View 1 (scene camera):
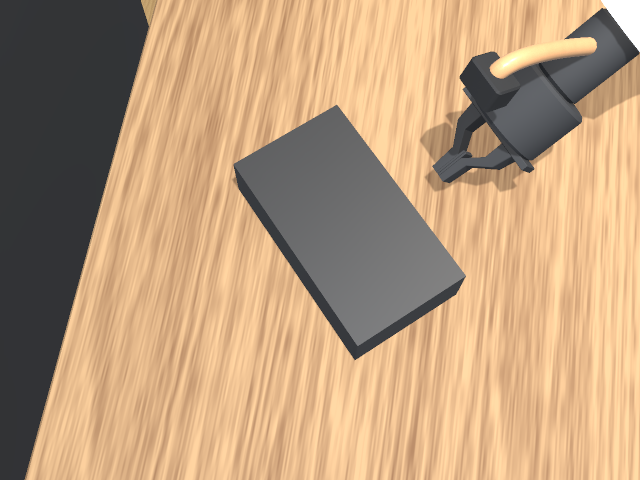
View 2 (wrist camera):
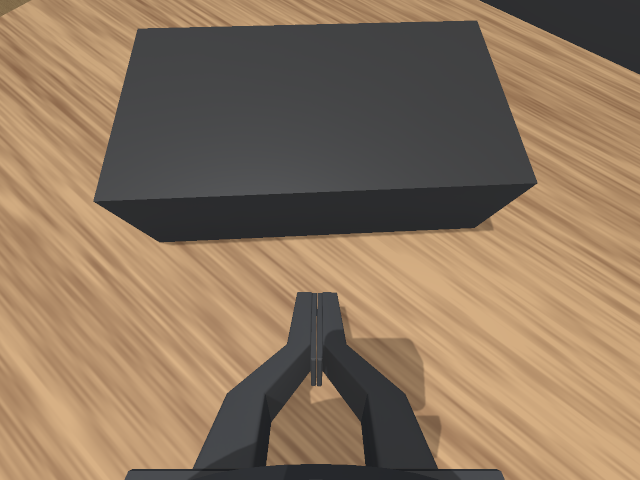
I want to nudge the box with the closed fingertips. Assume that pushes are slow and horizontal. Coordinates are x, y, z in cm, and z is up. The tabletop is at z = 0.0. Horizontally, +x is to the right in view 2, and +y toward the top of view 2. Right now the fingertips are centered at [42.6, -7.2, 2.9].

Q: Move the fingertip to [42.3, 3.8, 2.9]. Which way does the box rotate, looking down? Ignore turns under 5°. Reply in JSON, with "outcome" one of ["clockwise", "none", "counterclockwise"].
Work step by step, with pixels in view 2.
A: The push goes from [317, 306] to [312, 111].
In view 2, it goes mostly up.
The center of mass is at [315, 133]. Projected to the push's height, it's at [315, 128].
The push's line passes through the center of mass.
Pushing up, through the center of mass, slides it with almost no turn.
Answer: {"outcome": "none"}

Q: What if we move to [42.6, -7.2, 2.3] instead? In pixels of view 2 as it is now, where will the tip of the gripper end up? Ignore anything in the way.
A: [317, 308]

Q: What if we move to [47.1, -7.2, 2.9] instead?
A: [418, 306]
